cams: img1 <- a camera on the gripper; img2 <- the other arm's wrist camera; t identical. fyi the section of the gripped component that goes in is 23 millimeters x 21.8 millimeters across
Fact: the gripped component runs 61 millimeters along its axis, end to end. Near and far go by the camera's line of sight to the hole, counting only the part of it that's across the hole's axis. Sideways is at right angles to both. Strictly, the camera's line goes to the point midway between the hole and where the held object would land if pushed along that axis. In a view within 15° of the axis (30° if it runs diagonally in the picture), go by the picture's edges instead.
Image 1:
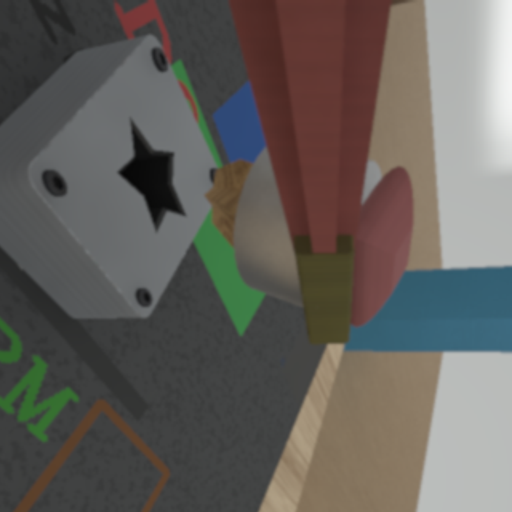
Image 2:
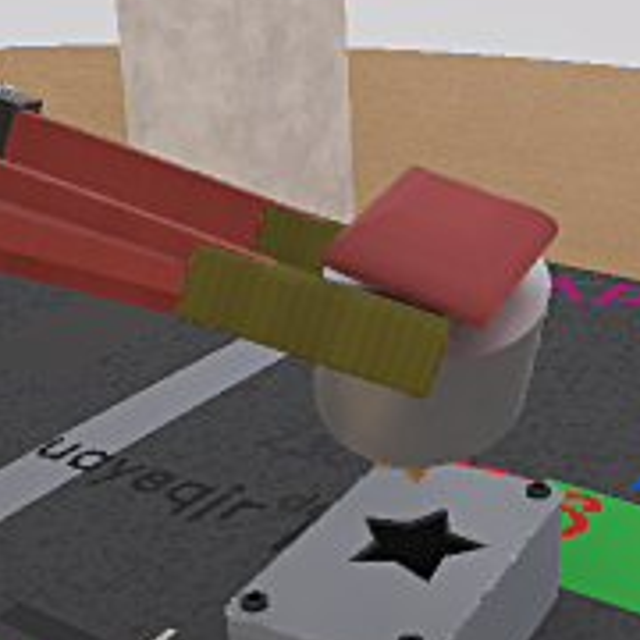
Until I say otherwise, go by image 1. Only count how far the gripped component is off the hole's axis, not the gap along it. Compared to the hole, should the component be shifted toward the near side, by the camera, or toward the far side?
Toward the far side, 5.2 mm.
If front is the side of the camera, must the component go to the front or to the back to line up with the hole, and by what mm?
To the back, 5.2 mm.
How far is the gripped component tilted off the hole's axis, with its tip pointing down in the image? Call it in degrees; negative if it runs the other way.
-18.5
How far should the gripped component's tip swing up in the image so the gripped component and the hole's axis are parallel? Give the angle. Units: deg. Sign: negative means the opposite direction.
-18.5
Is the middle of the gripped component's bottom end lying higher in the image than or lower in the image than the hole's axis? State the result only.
Lower
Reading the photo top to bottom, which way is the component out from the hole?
Toward the bottom
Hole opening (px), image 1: [154, 180]
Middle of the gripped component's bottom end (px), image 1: [218, 197]
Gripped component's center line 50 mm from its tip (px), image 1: [366, 248]
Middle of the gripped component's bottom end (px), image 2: [410, 457]
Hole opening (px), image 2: [414, 542]
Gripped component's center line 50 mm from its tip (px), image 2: [441, 256]
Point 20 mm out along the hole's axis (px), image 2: [412, 460]
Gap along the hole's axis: 25.0 mm
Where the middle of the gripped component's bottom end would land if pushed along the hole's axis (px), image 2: [413, 562]
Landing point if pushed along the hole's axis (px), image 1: [151, 204]
